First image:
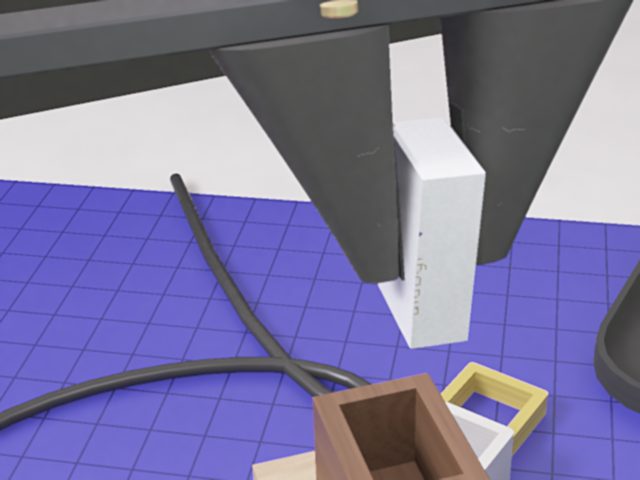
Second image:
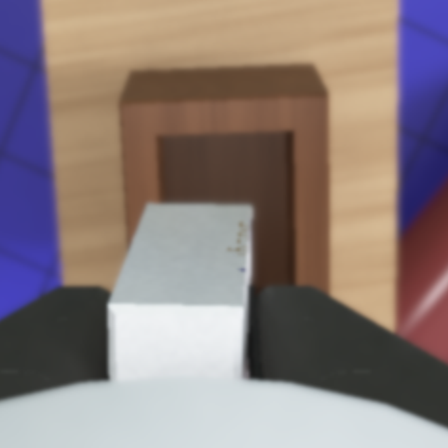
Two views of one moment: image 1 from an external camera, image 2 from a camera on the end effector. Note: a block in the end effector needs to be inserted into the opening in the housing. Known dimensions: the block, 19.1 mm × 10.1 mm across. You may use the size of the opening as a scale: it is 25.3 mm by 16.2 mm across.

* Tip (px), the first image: (421, 314)
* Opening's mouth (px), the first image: (398, 437)
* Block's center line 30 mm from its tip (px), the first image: (433, 163)
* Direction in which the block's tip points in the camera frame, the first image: [-0.02, 0.85, 0.53]
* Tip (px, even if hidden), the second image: (199, 296)
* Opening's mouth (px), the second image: (228, 236)
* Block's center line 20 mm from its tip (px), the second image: (186, 365)
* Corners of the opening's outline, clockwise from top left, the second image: (155, 135), (294, 130), (297, 333), (165, 337)
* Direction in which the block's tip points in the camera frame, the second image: [0.07, -0.34, 0.94]
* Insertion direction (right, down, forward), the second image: [0.02, -0.34, 0.94]
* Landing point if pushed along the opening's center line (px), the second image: (200, 222)
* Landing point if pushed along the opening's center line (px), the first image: (418, 440)

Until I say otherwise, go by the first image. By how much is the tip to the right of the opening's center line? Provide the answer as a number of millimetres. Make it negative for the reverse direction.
3.7

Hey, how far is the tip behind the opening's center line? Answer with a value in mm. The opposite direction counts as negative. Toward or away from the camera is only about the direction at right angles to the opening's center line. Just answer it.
-0.6

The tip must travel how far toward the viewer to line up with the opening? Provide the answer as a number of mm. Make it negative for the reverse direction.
-0.6

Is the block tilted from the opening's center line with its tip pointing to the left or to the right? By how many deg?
Left, 3°

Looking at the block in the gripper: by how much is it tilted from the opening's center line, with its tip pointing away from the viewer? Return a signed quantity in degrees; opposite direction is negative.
-1

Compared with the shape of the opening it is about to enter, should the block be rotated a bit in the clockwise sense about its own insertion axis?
No

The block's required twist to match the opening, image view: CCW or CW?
CCW

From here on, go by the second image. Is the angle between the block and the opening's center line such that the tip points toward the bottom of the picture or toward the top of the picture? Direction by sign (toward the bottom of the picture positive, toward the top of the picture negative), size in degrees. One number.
0
